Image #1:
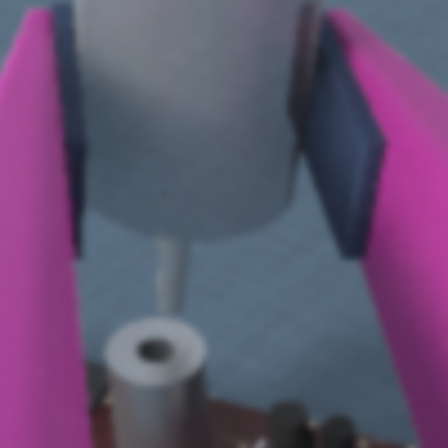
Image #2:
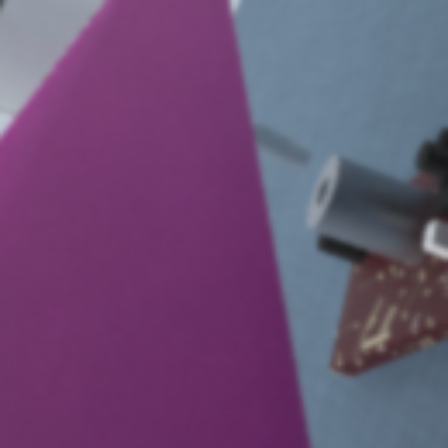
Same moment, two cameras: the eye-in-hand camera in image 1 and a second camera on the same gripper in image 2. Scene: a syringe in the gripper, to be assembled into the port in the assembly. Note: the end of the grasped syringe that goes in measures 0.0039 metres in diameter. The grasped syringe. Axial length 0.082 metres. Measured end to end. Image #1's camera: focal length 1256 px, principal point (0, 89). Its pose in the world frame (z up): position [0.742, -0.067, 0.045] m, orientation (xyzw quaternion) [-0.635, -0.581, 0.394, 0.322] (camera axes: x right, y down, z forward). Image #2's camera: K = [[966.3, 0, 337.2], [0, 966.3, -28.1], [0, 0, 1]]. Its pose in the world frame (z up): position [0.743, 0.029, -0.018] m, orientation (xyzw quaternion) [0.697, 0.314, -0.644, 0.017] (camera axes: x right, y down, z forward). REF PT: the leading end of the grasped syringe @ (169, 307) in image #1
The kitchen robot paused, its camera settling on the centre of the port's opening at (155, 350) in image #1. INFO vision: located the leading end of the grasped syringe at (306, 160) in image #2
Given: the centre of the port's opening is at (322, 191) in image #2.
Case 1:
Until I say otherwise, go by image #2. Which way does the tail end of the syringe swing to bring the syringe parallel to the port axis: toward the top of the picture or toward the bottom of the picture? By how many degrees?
down, 5 degrees
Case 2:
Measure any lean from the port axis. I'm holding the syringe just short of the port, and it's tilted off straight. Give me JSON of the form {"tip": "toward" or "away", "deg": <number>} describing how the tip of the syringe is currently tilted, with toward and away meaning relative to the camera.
{"tip": "away", "deg": 6}
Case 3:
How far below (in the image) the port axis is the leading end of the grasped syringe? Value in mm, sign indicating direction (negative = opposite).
-3.4
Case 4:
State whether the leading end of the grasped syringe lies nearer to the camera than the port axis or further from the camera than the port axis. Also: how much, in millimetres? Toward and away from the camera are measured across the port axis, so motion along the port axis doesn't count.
further, 0.7 mm
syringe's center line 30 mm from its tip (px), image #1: (190, 82)
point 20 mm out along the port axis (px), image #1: (142, 206)
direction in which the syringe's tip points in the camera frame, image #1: [0.00, 0.86, 0.51]
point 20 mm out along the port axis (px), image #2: (196, 144)
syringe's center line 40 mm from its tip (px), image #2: (58, 40)
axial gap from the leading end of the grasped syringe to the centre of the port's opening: 3.8 mm
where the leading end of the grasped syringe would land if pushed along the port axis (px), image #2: (329, 169)
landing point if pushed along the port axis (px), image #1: (171, 333)
